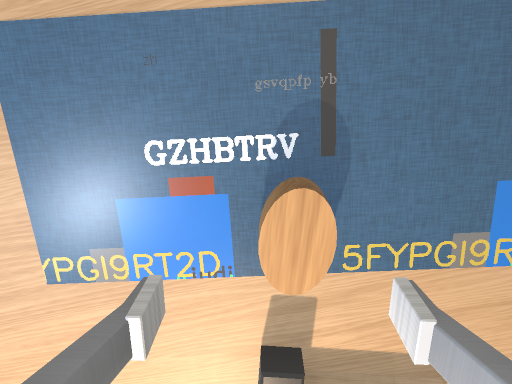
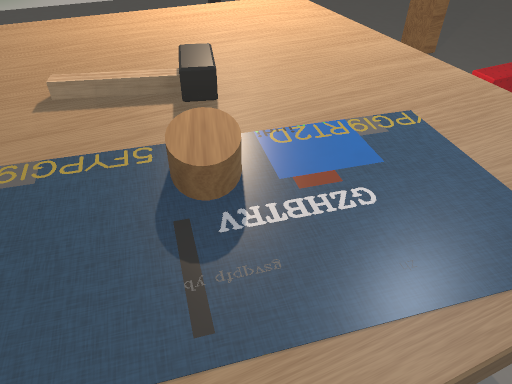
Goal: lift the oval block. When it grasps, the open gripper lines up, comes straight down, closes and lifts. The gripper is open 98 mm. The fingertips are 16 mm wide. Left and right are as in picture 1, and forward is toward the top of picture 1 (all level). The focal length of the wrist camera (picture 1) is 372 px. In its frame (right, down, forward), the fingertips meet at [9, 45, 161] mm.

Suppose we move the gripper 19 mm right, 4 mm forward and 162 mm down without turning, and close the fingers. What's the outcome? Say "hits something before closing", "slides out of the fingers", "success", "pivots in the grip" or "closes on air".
slides out of the fingers

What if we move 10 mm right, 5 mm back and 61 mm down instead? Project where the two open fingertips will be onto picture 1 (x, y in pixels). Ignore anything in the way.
[208, 243] and [373, 245]

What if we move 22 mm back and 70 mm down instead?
[194, 261] and [350, 263]
